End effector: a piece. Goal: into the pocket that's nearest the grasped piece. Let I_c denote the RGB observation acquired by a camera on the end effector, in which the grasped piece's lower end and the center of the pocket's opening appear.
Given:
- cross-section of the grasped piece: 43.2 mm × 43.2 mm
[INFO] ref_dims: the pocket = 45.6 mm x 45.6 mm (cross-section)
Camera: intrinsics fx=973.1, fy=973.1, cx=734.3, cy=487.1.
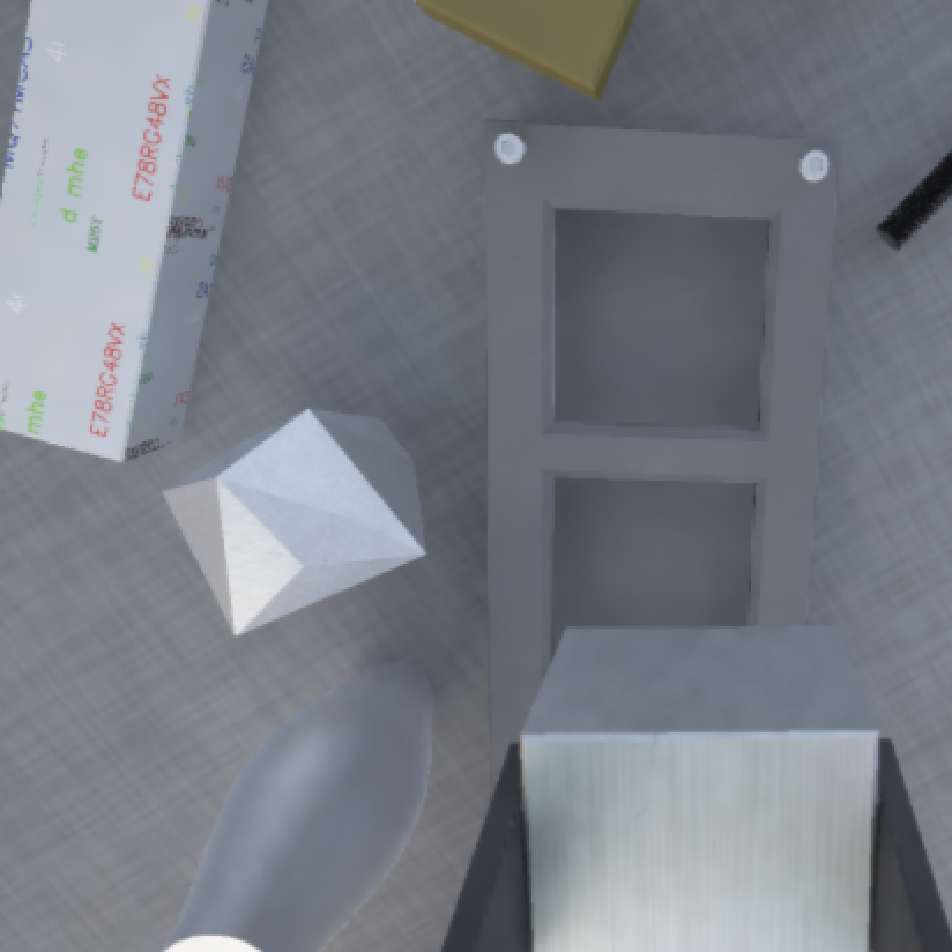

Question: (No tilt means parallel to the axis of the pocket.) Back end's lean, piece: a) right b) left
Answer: b
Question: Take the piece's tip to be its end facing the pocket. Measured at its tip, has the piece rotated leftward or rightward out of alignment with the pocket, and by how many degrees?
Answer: Rightward, 3°
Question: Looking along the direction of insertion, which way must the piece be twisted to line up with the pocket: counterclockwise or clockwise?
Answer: clockwise
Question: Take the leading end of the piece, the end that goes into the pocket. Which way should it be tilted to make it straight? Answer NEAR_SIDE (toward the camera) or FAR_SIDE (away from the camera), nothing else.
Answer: NEAR_SIDE
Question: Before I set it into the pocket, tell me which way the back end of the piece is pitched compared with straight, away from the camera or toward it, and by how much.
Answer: Toward the camera by 2°
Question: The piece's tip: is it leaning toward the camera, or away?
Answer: away
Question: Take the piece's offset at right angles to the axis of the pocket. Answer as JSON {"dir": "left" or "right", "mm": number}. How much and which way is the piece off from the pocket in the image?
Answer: {"dir": "right", "mm": 9}
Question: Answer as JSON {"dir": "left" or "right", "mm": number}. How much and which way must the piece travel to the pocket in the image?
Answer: {"dir": "left", "mm": 9}
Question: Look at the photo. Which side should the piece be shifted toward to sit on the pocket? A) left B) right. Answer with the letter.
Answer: A
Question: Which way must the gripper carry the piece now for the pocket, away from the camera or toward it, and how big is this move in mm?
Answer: Toward the camera, 7 mm.
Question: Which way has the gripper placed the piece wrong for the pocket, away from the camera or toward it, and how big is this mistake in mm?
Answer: Away from the camera, 7 mm.
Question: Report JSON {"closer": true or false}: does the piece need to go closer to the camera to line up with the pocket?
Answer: {"closer": true}
